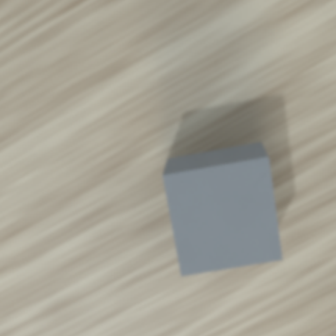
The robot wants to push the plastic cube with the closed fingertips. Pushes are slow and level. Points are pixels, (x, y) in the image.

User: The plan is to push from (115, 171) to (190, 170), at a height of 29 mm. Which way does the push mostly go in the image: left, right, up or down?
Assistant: right

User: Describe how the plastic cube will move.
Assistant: It slides, and turns clockwise by about 25° (seen from above).
